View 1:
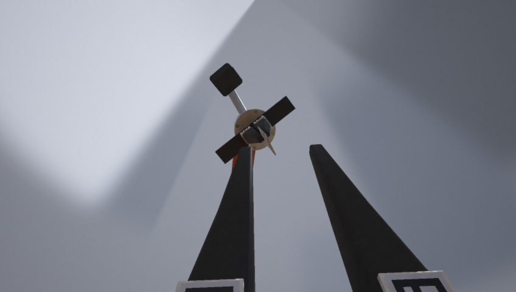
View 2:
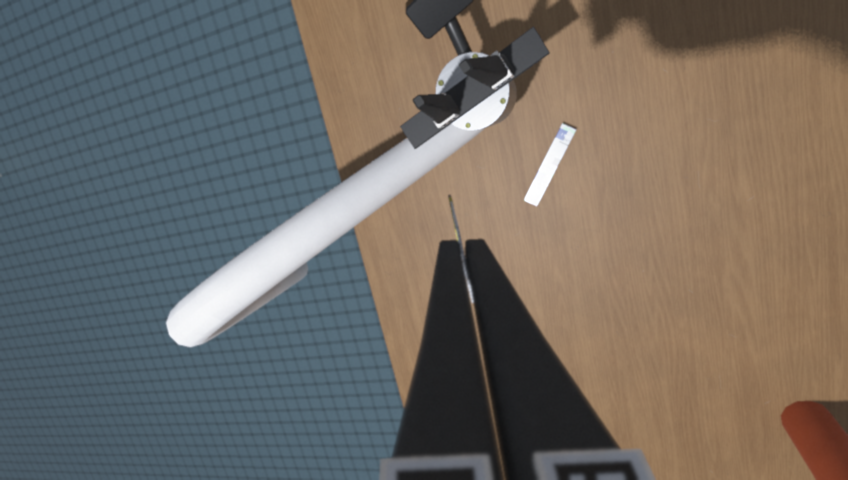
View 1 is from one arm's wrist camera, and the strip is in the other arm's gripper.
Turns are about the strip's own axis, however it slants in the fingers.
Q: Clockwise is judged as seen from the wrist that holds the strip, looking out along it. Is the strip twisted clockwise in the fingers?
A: No

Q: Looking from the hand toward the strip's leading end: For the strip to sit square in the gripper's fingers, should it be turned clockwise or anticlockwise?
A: Clockwise

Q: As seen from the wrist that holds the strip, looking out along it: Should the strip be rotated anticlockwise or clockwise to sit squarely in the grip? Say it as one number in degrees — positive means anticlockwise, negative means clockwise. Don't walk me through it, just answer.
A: -10.6
